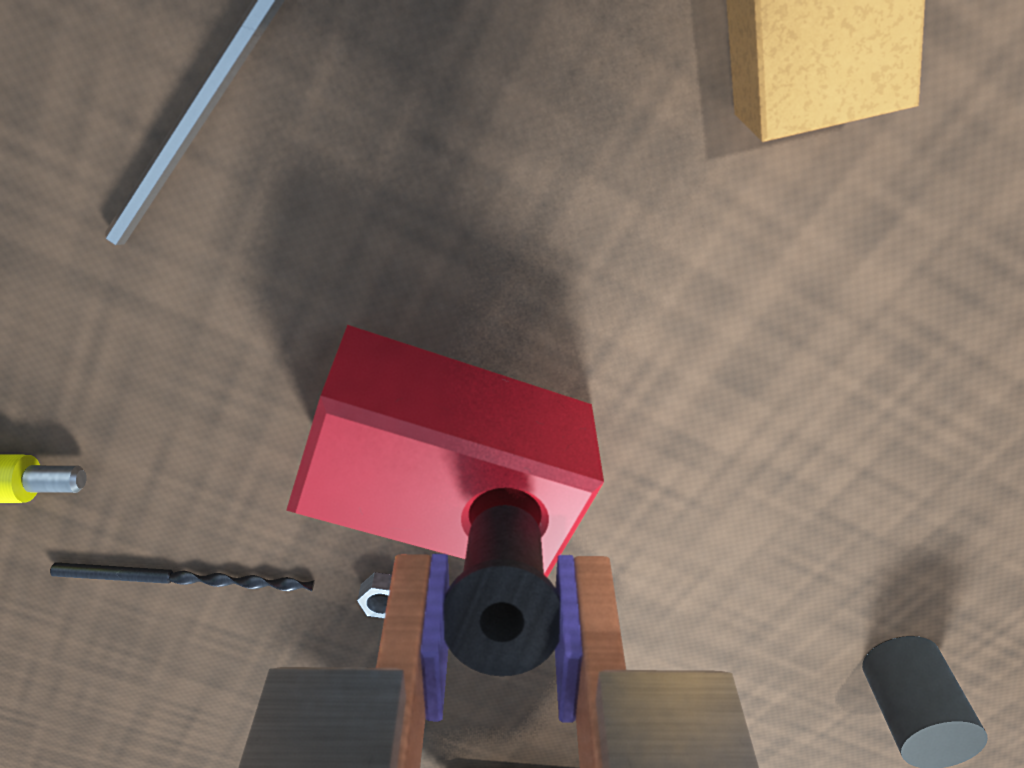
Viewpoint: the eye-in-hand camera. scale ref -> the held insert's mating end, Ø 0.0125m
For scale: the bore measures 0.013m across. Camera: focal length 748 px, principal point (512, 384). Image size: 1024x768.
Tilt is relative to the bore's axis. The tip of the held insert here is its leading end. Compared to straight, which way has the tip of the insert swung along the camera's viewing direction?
Away from the camera
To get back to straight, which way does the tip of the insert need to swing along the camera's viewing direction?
Toward the camera
